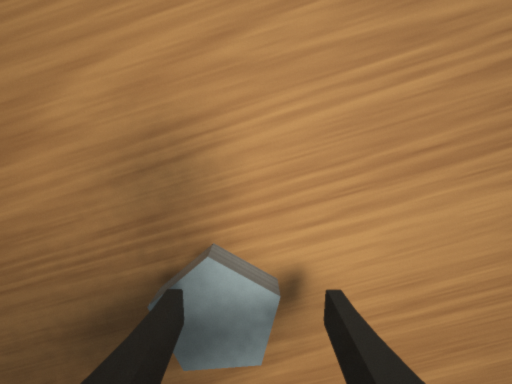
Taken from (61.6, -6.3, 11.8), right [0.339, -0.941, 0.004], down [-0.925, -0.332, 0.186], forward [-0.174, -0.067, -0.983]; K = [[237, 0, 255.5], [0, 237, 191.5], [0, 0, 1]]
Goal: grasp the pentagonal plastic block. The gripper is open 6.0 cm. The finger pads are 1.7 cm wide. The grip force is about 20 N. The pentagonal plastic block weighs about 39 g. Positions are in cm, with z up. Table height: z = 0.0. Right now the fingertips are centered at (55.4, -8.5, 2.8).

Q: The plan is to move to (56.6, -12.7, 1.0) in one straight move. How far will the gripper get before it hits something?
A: About 3.2 cm

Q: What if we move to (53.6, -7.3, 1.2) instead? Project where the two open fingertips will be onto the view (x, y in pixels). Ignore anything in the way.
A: (159, 308) and (279, 308)

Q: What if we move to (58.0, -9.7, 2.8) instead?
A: (228, 260) and (374, 261)
